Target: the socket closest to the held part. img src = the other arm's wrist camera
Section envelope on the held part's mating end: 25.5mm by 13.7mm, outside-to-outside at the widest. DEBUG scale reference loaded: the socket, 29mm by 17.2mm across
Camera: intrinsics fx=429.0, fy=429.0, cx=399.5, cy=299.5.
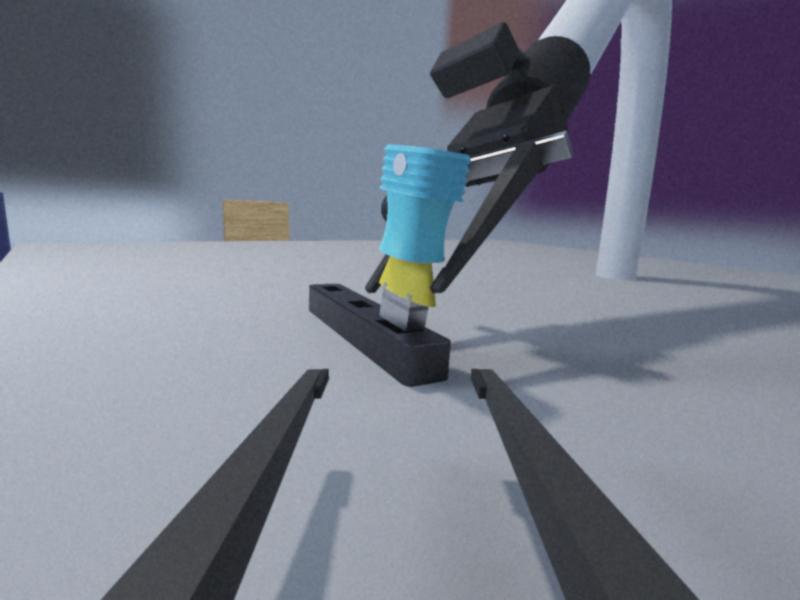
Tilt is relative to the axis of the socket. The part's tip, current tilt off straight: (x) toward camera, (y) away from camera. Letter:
y
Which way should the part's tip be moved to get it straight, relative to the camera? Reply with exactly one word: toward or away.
toward
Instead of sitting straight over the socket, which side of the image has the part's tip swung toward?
Left
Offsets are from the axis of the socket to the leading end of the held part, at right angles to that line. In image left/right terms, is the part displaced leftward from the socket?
No
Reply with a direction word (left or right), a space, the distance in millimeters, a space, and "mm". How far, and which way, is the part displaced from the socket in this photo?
right 1.4 mm
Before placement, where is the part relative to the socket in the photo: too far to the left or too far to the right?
It's too far to the right.
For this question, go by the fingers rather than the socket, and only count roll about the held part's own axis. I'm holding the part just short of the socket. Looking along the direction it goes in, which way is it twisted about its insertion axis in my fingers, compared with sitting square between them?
Clockwise
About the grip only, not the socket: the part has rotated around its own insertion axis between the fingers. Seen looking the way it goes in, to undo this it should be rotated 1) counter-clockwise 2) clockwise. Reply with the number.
1
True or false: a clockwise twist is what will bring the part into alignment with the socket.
True
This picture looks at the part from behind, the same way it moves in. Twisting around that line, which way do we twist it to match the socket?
Clockwise.
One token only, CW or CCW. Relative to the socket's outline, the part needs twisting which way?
CW
